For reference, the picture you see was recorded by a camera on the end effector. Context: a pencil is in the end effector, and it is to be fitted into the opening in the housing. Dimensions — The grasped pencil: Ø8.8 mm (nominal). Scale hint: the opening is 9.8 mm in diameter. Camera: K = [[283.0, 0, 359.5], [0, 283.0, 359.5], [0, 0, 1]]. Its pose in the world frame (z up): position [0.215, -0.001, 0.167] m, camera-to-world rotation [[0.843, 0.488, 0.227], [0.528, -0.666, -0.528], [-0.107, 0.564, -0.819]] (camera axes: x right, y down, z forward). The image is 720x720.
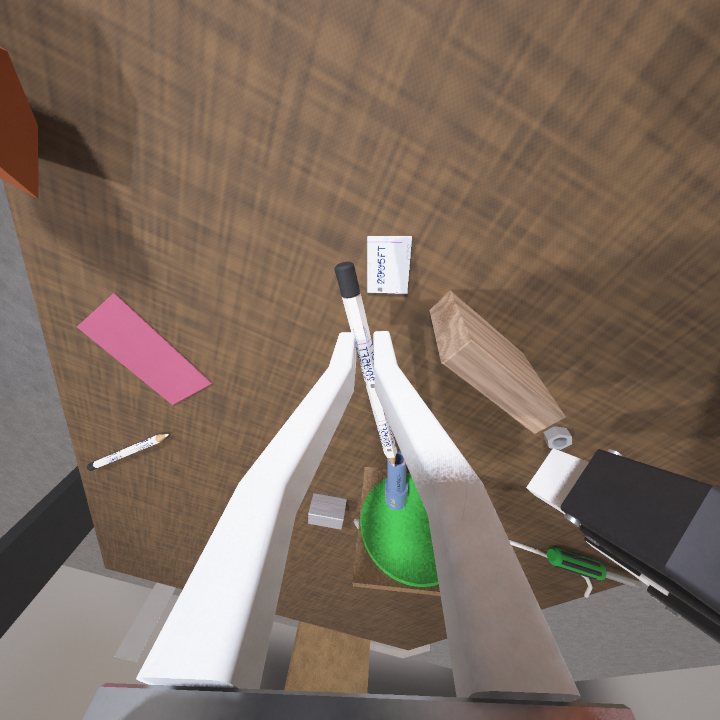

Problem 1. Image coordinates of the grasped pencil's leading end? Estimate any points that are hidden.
(393, 465)
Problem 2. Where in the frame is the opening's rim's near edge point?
(397, 464)
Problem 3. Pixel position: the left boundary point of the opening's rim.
(390, 457)
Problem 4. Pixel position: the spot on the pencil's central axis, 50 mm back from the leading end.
(381, 415)
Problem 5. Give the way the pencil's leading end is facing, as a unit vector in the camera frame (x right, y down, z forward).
[0.22, 0.81, 0.54]
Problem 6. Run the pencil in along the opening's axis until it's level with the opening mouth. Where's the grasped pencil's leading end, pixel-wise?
(393, 472)
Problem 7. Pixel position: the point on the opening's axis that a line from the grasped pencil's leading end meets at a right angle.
(397, 452)
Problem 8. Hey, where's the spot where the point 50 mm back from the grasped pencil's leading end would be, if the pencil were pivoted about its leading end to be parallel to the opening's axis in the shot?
(394, 414)
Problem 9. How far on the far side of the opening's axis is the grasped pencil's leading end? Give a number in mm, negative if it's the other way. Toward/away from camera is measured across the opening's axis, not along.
-11.7
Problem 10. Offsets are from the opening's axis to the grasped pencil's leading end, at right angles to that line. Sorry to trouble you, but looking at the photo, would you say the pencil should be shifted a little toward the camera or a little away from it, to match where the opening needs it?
away
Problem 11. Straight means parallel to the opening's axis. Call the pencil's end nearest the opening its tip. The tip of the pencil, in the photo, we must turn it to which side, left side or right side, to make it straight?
left
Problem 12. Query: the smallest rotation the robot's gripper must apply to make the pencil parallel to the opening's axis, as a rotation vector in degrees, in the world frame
[0, 0, -9]
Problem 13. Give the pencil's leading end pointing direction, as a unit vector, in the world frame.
[0.70, -0.71, -0.01]
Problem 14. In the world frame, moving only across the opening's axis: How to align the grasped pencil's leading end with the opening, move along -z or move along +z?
-z
